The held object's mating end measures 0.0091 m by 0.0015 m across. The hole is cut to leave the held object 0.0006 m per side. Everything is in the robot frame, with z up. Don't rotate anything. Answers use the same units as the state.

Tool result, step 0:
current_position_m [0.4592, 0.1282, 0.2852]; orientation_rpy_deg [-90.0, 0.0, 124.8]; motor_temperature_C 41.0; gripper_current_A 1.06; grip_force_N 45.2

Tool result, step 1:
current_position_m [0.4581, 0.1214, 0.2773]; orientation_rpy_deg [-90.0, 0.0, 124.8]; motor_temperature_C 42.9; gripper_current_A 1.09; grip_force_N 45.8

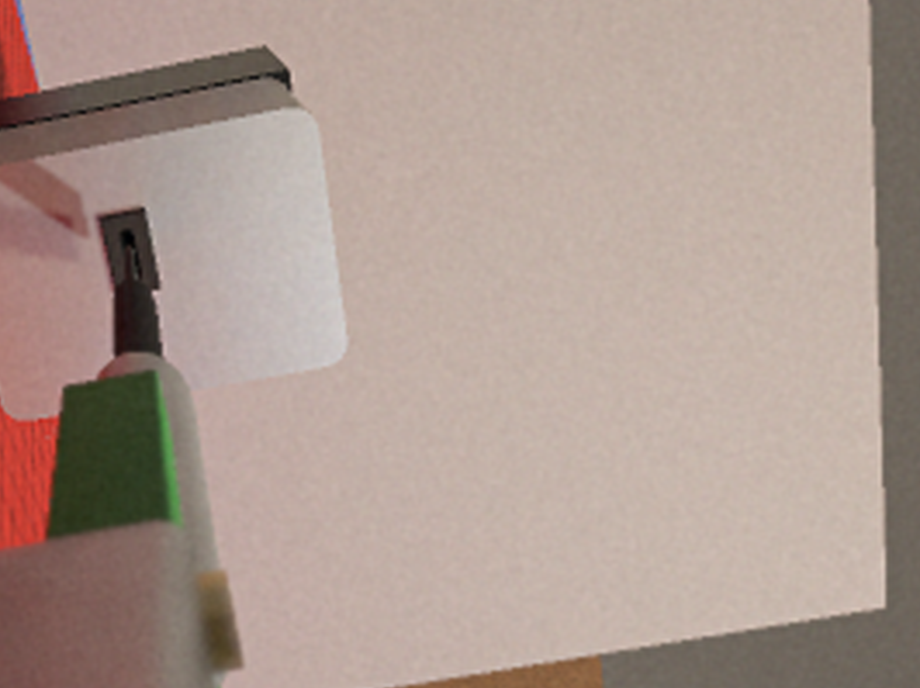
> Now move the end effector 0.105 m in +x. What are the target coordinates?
[0.5631, 0.1214, 0.2773]
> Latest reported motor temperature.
42.9 C
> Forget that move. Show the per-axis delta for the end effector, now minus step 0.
[-0.0011, -0.0068, -0.0079]
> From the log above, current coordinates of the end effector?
[0.4581, 0.1214, 0.2773]
